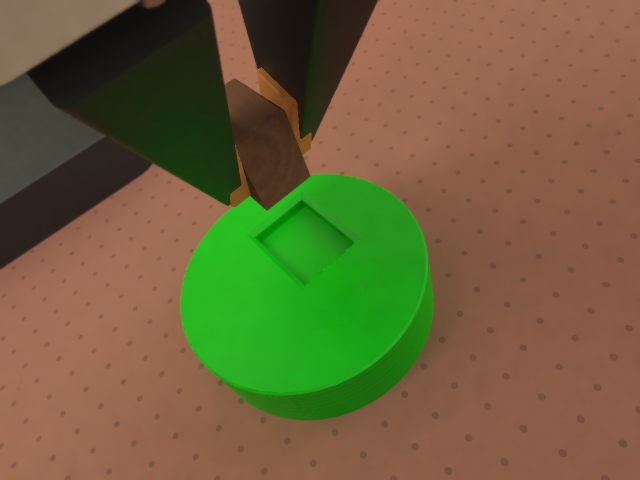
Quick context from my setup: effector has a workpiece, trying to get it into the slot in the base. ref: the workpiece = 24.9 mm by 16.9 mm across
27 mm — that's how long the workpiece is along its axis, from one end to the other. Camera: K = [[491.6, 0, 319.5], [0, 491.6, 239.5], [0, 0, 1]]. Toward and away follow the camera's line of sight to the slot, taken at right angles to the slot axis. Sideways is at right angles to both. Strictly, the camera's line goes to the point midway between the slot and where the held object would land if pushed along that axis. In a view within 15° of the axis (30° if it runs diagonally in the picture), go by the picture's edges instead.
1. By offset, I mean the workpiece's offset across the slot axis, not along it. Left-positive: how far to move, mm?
-1.6 mm
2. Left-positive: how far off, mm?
1.6 mm
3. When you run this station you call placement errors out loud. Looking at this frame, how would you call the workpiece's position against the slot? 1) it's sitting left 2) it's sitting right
1
